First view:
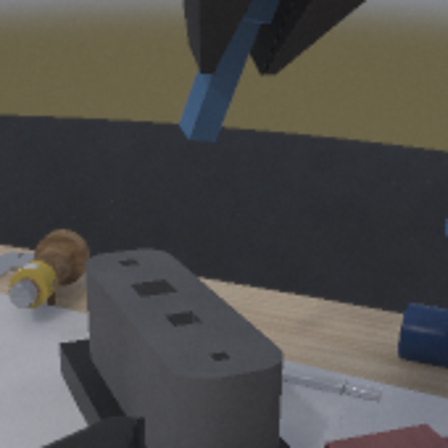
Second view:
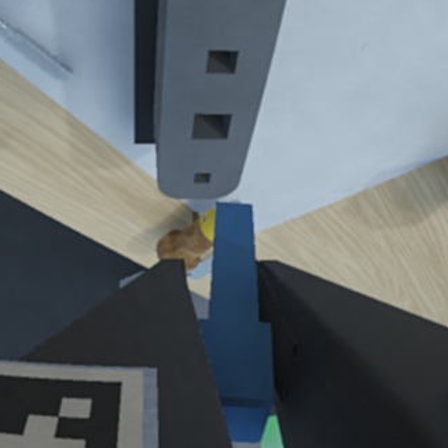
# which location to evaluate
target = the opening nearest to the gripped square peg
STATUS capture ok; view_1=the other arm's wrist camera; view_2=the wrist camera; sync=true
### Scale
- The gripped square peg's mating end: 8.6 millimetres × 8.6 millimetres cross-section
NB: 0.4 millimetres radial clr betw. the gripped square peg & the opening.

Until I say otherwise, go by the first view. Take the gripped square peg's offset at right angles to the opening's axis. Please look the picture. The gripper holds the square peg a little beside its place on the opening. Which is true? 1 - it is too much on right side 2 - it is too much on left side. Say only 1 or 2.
1
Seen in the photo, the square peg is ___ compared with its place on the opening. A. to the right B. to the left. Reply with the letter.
A
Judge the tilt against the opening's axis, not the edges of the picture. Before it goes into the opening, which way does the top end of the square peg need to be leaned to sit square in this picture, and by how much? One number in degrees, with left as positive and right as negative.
17°
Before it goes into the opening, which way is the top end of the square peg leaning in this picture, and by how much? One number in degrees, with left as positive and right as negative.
-17°
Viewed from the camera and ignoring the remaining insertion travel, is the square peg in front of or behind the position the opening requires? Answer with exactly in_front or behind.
behind
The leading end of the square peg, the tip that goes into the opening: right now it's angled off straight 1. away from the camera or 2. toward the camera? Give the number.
1
